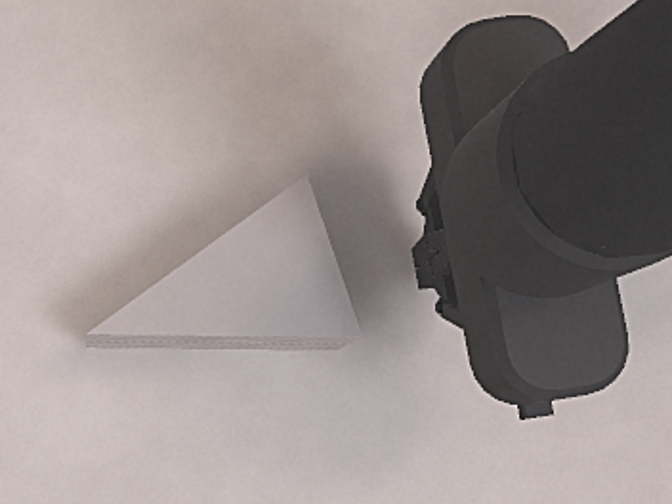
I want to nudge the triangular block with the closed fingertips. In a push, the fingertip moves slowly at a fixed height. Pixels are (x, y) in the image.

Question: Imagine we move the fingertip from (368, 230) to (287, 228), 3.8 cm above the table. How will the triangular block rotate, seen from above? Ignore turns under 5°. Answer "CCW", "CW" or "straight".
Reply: CCW

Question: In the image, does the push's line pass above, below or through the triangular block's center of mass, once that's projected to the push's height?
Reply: Above it

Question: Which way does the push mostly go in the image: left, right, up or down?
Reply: left
